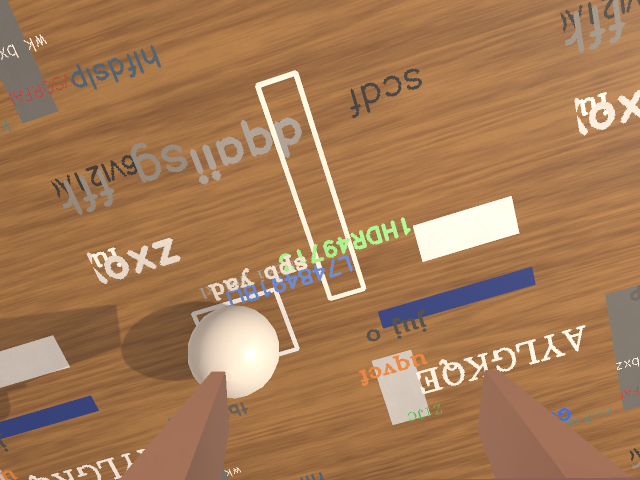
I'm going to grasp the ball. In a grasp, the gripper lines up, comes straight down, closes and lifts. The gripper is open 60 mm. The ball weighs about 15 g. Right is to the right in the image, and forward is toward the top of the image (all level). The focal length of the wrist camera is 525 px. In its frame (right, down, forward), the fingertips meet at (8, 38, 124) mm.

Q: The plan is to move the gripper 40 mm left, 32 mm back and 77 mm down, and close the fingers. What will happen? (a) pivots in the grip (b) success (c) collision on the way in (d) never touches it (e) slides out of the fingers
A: b
